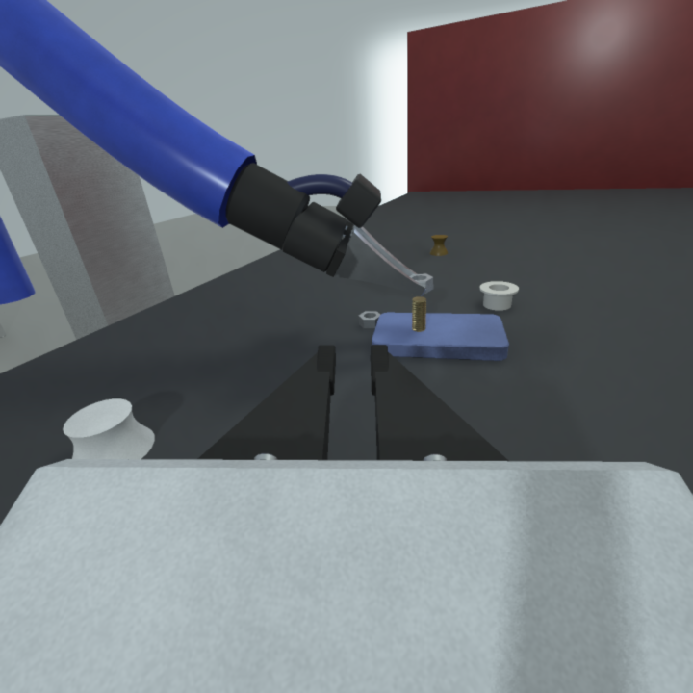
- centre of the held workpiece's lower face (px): [419, 289]
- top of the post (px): [419, 299]
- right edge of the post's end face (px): [426, 299]
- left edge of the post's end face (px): [412, 299]
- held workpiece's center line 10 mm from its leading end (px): [419, 278]
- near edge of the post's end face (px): [419, 301]
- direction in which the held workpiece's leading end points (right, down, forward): [0.11, 0.88, 0.46]
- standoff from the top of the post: 7.1 mm
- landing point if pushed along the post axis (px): [419, 297]
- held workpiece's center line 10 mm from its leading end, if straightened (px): [419, 278]
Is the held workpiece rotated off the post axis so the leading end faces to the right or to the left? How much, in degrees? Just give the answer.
2° right
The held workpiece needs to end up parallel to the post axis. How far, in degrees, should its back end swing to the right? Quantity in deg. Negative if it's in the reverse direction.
2
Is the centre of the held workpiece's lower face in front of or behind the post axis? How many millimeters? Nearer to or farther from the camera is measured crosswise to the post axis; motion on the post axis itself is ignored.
Unclear from this view: somewhere between 4.0 mm in front and 6.0 mm behind. I'd look again from closer, or from another side.
